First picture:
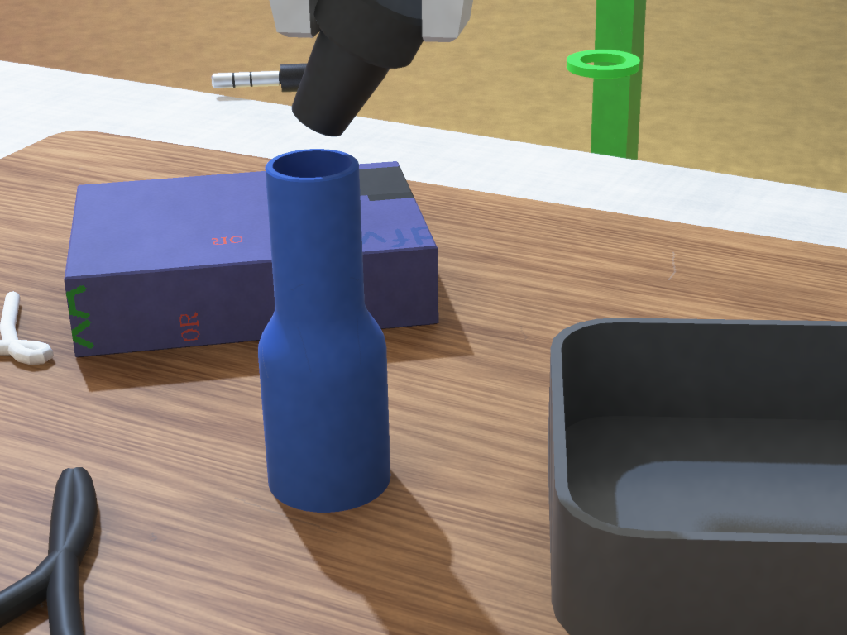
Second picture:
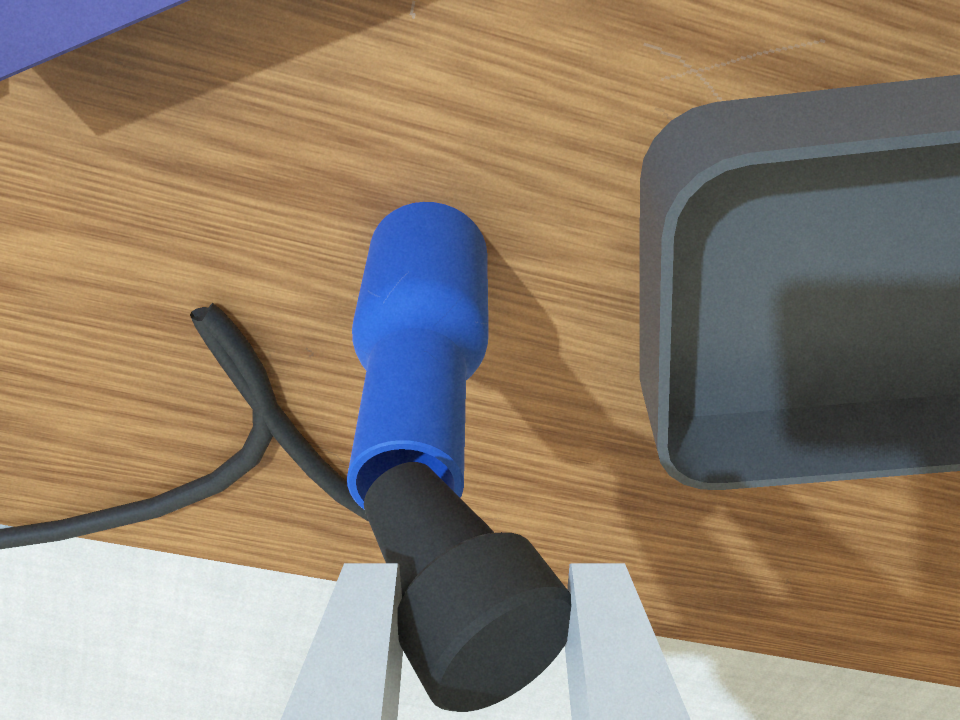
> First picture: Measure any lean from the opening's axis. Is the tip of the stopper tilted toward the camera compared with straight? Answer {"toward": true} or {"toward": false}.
{"toward": false}
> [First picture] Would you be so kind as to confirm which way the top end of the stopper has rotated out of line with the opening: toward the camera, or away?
Toward
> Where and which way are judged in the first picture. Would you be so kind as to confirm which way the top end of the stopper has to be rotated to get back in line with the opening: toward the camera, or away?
Away
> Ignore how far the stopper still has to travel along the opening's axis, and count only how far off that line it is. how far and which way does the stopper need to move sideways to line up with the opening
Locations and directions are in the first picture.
1.7 mm left
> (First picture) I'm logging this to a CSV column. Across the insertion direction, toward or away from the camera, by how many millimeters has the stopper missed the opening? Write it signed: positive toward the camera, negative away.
-6.1
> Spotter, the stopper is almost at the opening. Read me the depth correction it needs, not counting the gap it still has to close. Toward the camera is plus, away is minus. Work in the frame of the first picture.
+6.1 mm
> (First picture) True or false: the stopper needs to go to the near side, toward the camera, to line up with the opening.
True
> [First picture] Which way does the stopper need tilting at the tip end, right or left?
Right
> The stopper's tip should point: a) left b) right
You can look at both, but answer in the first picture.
b
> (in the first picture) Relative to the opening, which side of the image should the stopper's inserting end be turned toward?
Right
